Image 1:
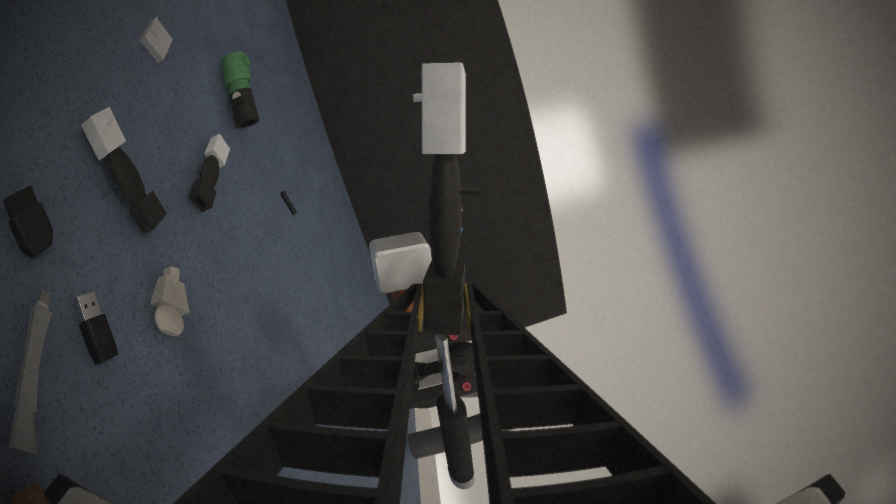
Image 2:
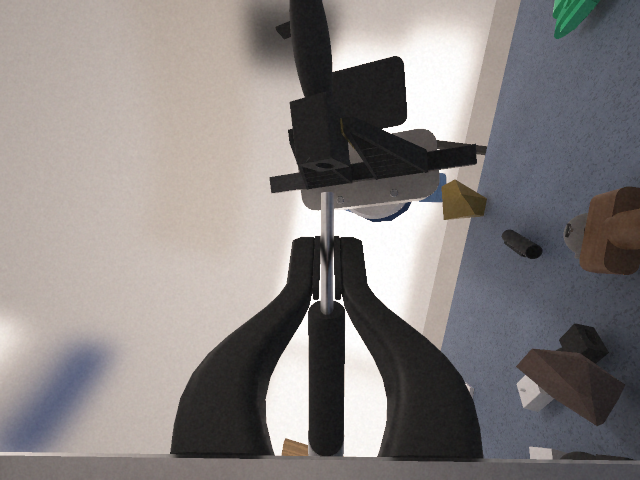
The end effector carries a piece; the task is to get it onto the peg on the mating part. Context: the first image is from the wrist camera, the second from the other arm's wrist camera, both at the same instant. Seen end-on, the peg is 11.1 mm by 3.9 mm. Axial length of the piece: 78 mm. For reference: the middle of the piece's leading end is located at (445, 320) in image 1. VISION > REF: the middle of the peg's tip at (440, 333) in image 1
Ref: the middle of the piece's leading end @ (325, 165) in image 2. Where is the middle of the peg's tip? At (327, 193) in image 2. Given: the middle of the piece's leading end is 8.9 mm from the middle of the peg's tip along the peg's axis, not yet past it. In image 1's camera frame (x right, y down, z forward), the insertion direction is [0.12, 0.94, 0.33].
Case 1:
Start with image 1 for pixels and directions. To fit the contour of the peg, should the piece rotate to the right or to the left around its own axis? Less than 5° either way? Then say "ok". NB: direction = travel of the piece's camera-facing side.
Right
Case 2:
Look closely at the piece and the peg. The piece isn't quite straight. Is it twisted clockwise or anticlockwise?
clockwise
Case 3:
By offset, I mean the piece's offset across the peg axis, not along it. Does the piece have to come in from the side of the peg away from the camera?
No
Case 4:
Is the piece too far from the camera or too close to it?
Too close to the camera, by 8 mm.
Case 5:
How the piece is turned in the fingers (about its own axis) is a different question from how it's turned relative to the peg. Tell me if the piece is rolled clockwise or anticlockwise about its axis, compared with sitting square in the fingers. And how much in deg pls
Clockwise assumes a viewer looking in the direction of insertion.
5.7° clockwise
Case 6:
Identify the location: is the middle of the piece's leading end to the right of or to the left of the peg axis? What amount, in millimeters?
2 mm right
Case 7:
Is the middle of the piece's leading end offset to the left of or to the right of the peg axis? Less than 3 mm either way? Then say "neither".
neither
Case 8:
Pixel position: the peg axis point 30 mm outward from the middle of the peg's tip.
(429, 253)
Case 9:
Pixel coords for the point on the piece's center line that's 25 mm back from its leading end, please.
(445, 247)
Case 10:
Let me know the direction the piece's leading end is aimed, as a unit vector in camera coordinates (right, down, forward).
[0.00, 0.94, 0.33]
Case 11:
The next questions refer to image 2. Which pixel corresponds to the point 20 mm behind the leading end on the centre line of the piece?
(318, 99)
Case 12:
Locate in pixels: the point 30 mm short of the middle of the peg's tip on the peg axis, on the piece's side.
(328, 82)
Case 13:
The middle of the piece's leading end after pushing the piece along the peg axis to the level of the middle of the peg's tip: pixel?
(325, 194)
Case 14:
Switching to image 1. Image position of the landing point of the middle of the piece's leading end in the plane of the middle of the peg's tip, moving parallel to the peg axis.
(448, 343)
